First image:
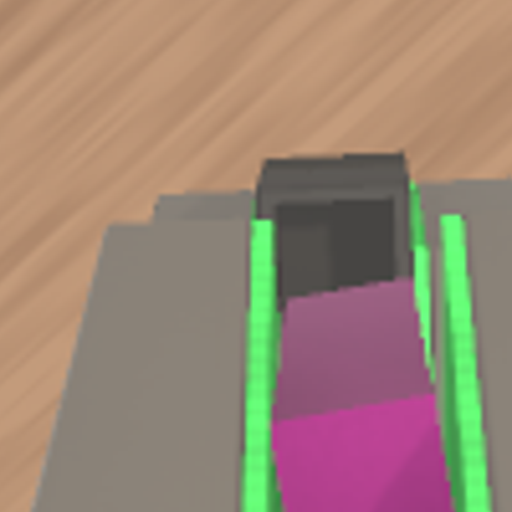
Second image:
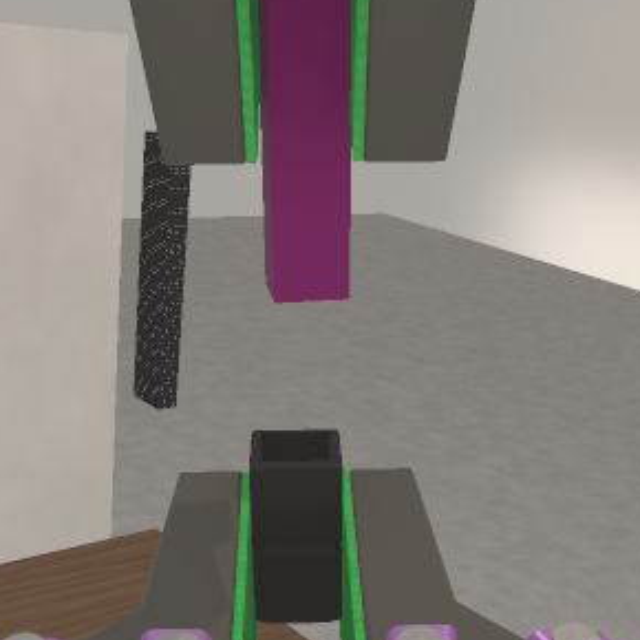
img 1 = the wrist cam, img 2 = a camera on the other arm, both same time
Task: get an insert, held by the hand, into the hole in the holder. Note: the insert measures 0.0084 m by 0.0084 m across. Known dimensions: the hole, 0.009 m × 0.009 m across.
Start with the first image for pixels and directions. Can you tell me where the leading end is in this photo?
(361, 350)
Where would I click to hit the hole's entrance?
(336, 261)
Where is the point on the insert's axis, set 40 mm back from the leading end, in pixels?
(365, 487)
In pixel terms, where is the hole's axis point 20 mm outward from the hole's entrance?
(335, 303)
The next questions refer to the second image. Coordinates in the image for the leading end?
(306, 291)
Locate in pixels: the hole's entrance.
(295, 446)
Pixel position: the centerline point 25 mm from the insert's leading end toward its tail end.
(303, 46)
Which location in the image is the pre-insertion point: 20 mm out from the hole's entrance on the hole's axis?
(292, 287)
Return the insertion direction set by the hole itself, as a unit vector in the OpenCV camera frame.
[0.01, 0.86, 0.51]
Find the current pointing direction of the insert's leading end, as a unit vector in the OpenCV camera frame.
[0.01, 0.86, 0.51]
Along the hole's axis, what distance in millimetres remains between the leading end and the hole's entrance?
20.5 mm
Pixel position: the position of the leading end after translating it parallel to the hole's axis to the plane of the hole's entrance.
(308, 456)
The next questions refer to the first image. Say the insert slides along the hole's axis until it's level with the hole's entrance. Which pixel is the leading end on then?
(359, 303)
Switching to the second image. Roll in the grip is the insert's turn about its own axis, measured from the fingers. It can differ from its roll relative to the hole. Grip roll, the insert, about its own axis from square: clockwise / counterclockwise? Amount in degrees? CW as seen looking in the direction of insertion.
counterclockwise, 9°
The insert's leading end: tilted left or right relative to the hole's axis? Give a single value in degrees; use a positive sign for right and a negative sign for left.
0
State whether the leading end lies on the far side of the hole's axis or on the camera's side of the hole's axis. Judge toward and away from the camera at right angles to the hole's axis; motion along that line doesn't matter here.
camera's side
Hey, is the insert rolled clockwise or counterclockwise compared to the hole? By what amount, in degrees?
counterclockwise, 8°
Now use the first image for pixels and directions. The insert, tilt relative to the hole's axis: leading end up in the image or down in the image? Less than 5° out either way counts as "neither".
neither
